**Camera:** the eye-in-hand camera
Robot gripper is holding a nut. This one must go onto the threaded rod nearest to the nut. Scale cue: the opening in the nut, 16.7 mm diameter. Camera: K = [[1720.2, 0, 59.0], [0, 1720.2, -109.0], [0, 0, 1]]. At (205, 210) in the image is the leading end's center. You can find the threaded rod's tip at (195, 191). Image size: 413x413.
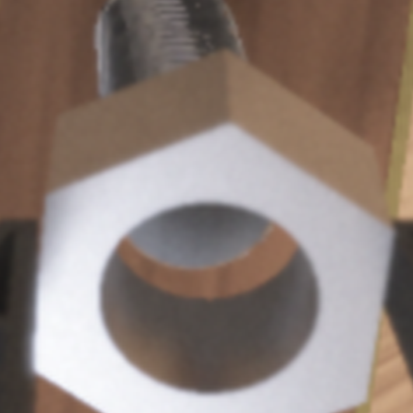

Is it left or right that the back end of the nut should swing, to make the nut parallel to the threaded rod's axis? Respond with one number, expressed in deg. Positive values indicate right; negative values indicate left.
5

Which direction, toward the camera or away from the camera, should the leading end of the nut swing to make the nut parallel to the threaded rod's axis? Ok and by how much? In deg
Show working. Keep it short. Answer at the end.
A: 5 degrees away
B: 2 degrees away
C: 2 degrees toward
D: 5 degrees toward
If it were straight, the nut would be seen about 24° from end-on
It's seen about 29° from end-on
Its back end leans 29 - 24 = 5° away from the camera, so its leading end points toward the camera
So: A

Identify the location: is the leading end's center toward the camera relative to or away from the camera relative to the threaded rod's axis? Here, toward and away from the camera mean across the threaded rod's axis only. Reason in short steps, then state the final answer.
Leading end at (205, 210), threaded rod at (195, 191)
Gap along the axis ≈ 8.7 mm
Pushed straight on, it lands at (196, 169)
Its miss has a component of 21.4 px toward the camera
Scale that way ≈ 10.65 px/mm
Offset = 21.4 / 10.65 = 2.0 mm
So: toward
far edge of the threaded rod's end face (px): (210, 266)
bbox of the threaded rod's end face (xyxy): [113, 113, 278, 267]
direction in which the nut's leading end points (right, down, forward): [0.06, -0.32, 0.94]
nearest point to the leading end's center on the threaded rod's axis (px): (203, 233)
